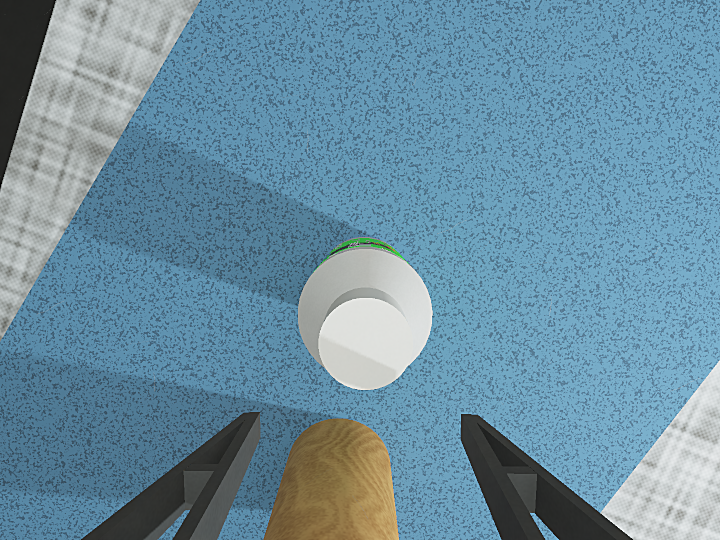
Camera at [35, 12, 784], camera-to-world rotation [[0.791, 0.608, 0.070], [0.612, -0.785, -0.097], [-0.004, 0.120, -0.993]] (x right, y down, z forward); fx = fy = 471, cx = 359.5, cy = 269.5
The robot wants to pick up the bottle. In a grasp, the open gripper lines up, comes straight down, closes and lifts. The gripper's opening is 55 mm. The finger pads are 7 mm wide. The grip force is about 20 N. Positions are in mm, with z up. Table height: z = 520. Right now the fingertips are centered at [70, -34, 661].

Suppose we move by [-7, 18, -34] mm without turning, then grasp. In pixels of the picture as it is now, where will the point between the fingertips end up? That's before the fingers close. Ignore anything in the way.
[376, 327]

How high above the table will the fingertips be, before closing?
106 mm

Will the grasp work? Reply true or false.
true

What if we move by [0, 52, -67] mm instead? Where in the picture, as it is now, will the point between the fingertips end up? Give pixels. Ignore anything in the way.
[439, 255]

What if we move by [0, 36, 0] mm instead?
[443, 324]

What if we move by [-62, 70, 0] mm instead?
[334, 69]

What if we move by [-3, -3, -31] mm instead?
[349, 386]

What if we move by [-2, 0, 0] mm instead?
[353, 421]

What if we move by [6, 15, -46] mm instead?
[398, 349]

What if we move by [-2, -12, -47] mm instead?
[337, 390]
